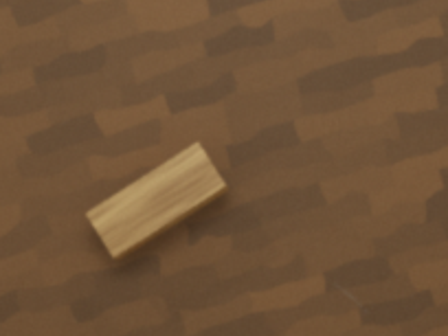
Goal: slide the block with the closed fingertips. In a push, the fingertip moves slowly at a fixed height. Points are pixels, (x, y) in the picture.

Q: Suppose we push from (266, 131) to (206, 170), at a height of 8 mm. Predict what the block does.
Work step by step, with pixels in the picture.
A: In the picture, it goes mostly left.
The center of mass is at (158, 201).
The push's line passes through the center of mass.
Pushing left, through the center of mass, slides it with almost no turn.
Answer: It slides along with almost no turn.
